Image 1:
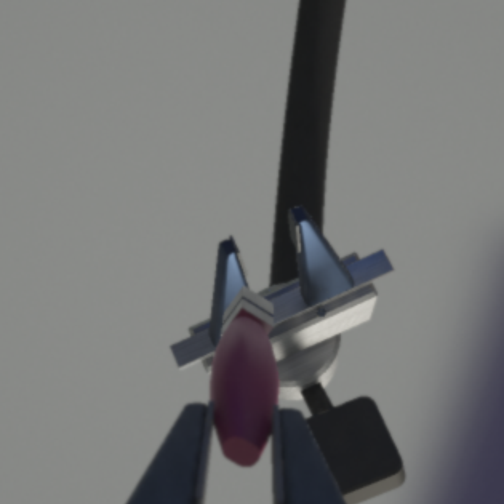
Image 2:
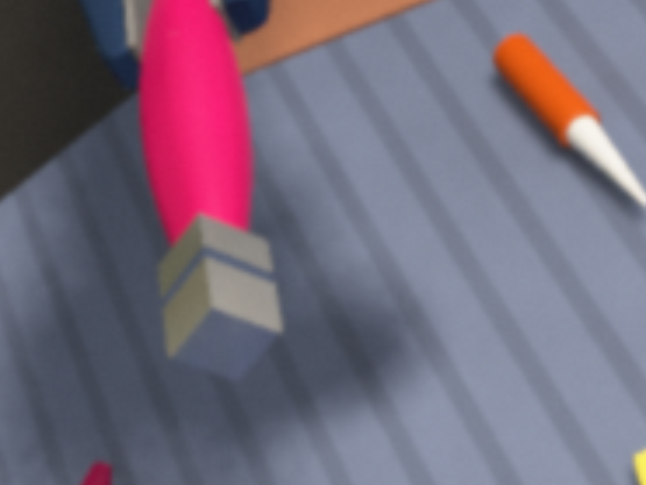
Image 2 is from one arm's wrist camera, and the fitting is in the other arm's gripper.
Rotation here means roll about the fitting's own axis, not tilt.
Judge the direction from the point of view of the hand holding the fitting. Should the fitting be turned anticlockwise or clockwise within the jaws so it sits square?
anticlockwise

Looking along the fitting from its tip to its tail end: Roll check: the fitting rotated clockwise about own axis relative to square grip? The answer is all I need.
no

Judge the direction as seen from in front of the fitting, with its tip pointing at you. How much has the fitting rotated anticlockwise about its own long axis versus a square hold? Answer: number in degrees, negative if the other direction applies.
30.5

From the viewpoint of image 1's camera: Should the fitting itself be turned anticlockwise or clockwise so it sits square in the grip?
anticlockwise

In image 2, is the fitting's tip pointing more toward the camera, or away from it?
toward
